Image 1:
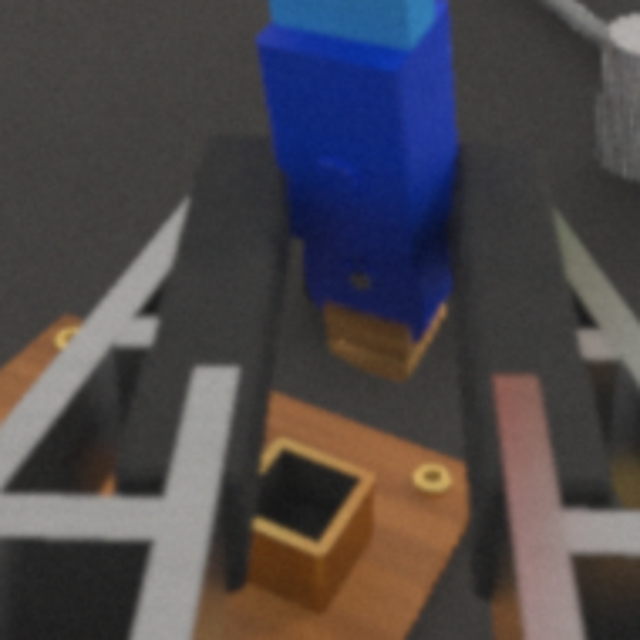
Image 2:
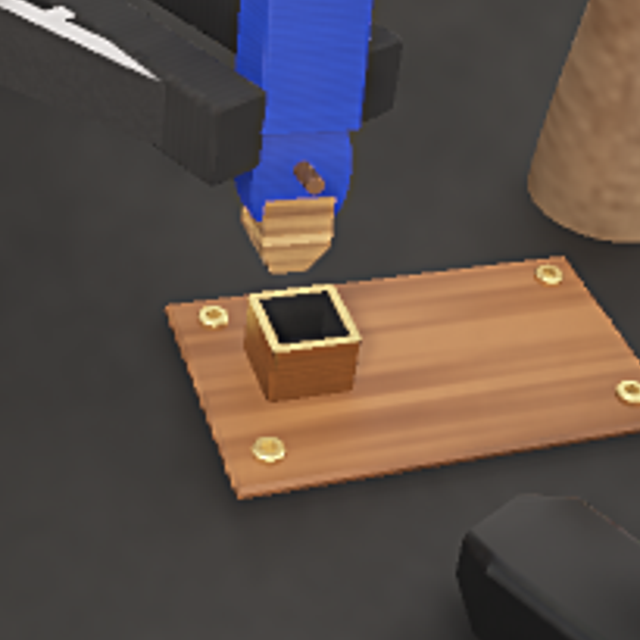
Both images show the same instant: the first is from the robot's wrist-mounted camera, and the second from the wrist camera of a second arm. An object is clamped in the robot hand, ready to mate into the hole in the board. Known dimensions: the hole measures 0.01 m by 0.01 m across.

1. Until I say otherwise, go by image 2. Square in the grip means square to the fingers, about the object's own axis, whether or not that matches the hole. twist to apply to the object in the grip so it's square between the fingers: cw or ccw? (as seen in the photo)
ccw
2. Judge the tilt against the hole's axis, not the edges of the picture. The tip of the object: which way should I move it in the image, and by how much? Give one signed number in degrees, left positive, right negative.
2°
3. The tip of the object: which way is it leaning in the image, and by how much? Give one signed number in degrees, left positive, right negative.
-2°
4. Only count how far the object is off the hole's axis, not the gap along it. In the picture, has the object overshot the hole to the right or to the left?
It has overshot to the left.
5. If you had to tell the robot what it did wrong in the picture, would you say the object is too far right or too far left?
I'd say it's too far left.
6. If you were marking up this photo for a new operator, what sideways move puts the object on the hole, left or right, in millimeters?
Right, 4 mm
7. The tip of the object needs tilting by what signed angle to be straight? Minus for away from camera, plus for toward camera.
-10°
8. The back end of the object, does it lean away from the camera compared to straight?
Yes
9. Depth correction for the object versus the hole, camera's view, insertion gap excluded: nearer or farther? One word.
farther
